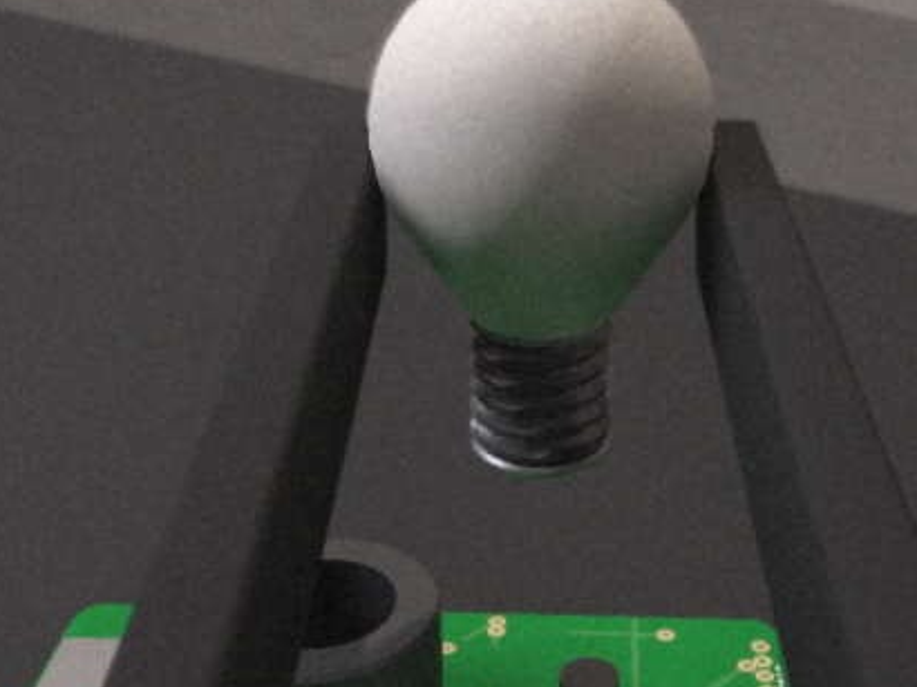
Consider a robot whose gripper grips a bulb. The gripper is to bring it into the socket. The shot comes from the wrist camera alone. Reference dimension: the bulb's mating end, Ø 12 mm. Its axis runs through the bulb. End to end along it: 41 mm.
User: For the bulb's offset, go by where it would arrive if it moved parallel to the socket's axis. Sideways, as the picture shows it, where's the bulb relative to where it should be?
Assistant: Too far right
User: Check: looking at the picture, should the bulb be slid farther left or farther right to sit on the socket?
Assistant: Farther left
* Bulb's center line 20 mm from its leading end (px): [541, 212]
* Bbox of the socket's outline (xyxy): [240, 559, 397, 649]
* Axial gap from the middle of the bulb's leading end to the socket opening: 13.8 mm
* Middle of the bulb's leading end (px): [541, 443]
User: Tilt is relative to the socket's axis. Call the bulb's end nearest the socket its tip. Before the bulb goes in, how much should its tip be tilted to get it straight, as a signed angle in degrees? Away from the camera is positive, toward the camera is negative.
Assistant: -2.8°
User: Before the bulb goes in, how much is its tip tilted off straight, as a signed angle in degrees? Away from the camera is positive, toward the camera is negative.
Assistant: +2.8°
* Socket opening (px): [319, 602]
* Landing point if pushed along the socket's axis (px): [541, 600]
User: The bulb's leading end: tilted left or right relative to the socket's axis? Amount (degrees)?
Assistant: 0.0 degrees
